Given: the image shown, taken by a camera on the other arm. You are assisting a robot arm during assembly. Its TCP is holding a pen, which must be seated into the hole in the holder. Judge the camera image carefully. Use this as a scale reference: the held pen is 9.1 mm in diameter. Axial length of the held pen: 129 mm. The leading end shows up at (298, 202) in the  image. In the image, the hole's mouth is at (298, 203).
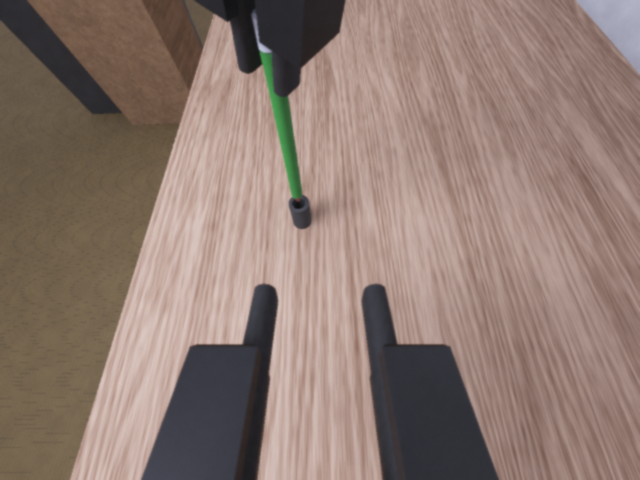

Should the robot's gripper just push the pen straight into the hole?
Yes. It's lined up and straight, so push it straight in.
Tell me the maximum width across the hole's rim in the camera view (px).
13 px
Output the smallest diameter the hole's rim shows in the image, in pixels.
11 px
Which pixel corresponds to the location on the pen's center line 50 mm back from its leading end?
(290, 159)
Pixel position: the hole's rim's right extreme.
(305, 201)
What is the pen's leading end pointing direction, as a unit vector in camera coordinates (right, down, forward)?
[0.02, 0.41, 0.91]
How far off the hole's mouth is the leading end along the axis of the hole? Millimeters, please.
1.5 mm
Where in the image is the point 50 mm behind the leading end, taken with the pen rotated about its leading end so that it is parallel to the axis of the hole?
(289, 159)
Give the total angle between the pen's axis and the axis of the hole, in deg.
0.7°
